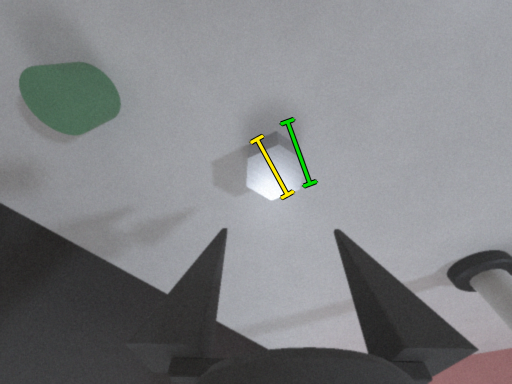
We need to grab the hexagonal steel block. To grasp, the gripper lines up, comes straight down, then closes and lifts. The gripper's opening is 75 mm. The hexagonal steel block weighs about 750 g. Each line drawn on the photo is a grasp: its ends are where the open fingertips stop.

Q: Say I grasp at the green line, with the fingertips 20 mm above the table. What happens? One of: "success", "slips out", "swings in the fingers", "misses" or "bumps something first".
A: slips out
